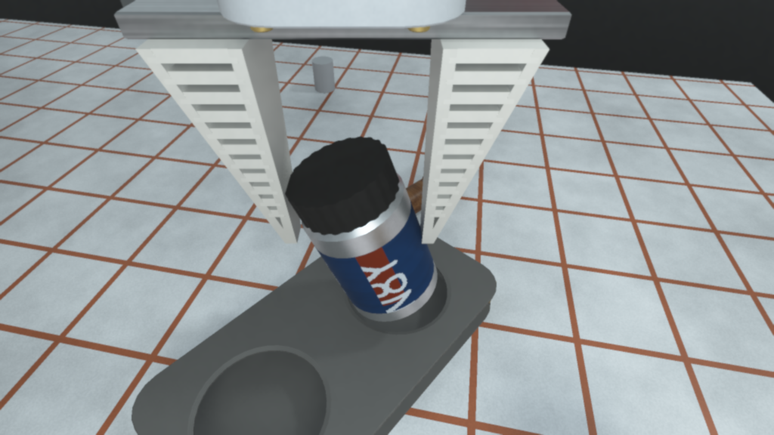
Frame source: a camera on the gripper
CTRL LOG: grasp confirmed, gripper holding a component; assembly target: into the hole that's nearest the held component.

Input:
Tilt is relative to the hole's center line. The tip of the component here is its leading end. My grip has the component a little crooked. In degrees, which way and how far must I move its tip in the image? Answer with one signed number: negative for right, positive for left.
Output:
19°
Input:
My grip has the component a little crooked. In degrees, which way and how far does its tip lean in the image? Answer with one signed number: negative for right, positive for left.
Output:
-19°
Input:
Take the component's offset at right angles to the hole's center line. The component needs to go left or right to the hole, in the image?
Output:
Right
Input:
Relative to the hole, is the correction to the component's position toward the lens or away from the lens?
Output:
Away from the lens
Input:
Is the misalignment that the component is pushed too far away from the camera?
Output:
No
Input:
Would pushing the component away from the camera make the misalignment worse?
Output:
No
